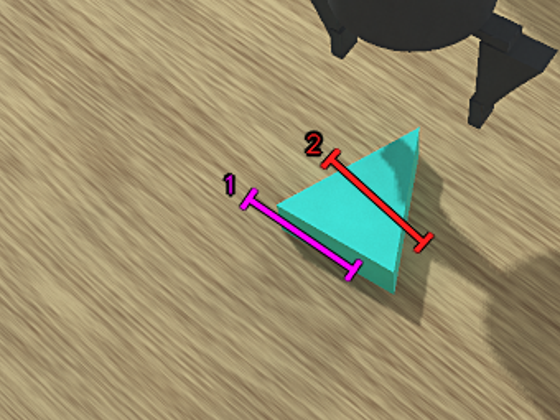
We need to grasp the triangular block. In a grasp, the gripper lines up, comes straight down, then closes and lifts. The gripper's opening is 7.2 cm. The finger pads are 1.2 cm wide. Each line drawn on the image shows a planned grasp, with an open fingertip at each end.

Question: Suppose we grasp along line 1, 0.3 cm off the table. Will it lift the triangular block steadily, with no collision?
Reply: No
